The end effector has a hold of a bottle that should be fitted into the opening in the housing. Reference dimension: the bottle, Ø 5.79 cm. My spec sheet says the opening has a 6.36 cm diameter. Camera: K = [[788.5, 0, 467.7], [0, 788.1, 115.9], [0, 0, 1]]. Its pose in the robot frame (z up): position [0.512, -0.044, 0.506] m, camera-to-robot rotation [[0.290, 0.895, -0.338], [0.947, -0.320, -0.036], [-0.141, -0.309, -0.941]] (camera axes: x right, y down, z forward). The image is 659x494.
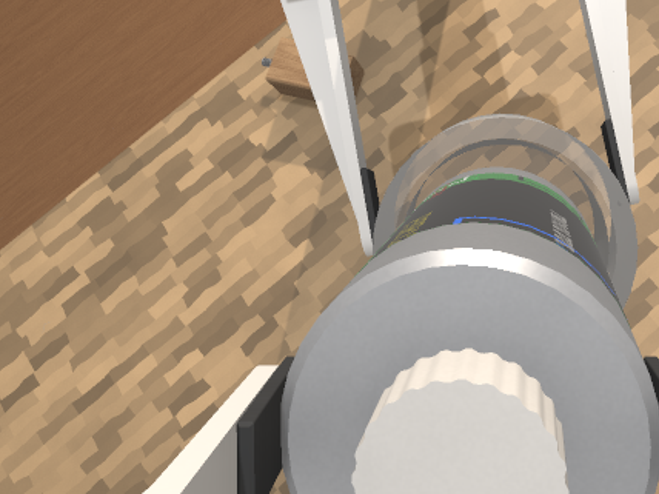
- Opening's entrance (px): (504,249)
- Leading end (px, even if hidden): (497,262)
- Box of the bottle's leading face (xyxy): [408, 173, 588, 351]
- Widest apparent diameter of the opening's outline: 210 px
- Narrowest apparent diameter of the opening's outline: 206 px
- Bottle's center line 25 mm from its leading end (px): (494,283)
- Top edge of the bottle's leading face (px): (497,173)
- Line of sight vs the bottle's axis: 13°
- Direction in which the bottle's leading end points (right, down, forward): [0.08, -0.04, 1.00]
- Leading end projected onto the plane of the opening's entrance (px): (497,260)
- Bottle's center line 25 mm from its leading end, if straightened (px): (498,282)

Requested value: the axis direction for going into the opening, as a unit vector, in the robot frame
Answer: [-0.35, 0.00, -0.94]

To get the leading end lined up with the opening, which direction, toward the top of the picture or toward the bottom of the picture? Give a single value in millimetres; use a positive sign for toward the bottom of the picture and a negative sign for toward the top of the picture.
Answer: -3.2

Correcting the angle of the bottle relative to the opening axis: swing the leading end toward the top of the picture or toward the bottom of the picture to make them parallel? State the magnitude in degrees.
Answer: Down, 1°

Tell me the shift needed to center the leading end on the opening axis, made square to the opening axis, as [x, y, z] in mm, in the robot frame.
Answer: [-2.2, 3.0, 0.8]

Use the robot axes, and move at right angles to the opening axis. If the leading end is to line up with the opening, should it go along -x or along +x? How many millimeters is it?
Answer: -x, 2.2 mm

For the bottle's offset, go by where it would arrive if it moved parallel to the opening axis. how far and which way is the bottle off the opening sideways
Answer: 2.1 mm left

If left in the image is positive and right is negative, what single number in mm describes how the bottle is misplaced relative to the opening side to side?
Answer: +2.1 mm
